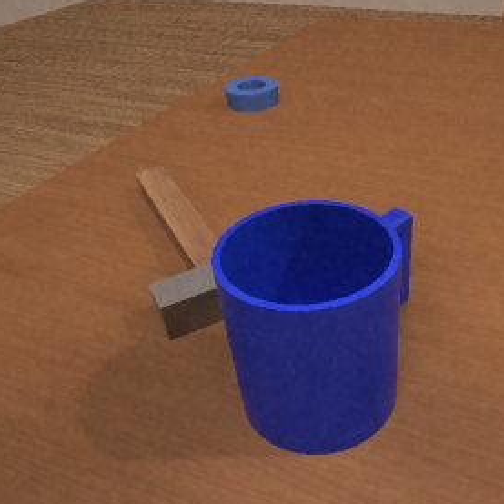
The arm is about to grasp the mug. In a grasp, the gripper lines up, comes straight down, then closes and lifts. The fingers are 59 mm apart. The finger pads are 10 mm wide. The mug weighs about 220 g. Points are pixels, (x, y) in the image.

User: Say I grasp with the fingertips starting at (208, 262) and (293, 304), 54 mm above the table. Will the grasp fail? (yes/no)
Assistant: no
